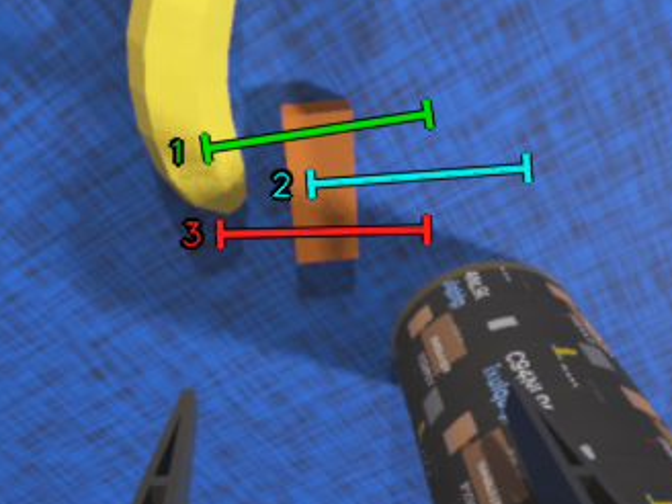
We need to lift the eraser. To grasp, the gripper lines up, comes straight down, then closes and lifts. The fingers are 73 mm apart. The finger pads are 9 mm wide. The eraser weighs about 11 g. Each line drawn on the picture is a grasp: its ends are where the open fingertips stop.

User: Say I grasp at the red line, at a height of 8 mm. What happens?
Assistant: It's held firmly, and lifts cleanly.
